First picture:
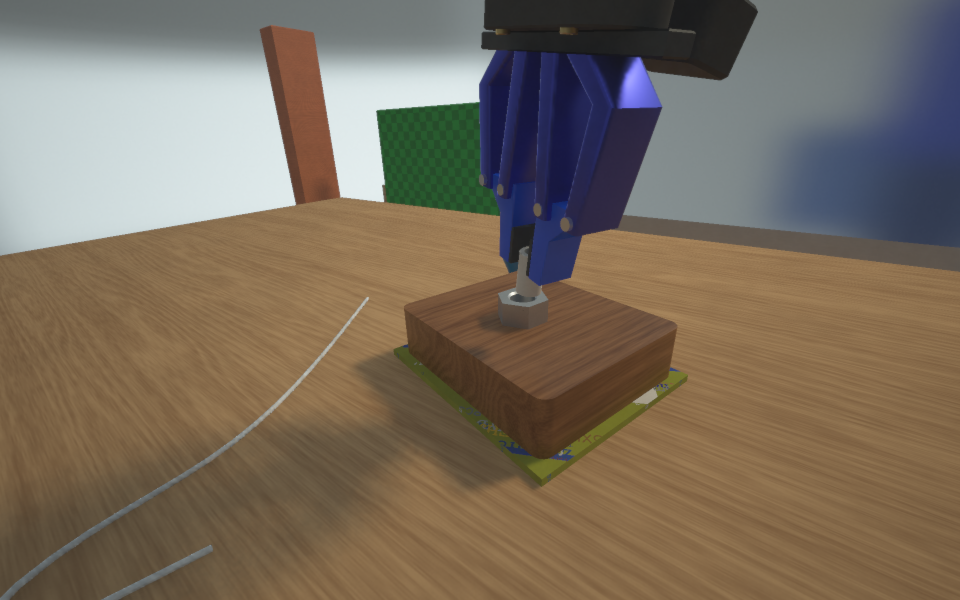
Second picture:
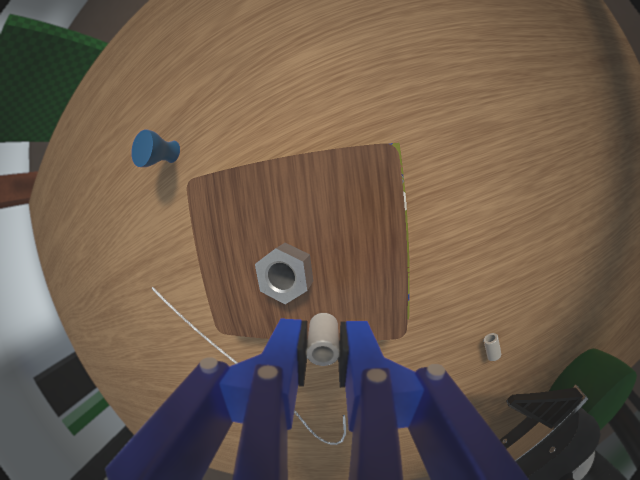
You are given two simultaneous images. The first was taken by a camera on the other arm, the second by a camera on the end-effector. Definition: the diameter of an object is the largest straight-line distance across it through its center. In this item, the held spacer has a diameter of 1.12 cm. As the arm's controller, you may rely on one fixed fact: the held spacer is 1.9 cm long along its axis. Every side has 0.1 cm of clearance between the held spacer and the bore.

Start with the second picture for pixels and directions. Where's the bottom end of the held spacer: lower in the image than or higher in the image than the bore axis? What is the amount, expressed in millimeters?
lower, 14 mm
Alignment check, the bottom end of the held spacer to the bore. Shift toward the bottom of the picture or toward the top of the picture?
up
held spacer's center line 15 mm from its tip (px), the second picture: (323, 347)
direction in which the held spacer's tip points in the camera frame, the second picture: [0.03, -0.22, 0.98]
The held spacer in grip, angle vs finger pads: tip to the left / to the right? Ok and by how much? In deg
0.0 degrees
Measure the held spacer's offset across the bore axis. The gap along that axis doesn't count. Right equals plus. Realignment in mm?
-23 mm
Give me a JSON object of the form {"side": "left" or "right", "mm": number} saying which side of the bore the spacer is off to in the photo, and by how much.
{"side": "right", "mm": 23}
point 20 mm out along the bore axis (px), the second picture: (262, 295)
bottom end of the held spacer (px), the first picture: (528, 290)
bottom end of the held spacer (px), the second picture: (323, 324)
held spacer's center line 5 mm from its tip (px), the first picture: (529, 280)
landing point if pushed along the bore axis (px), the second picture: (329, 309)
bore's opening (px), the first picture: (522, 296)
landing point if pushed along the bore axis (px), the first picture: (527, 319)
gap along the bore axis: 14 mm
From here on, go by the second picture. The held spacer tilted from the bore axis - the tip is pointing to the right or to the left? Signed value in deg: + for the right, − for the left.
-9.7
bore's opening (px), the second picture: (280, 277)
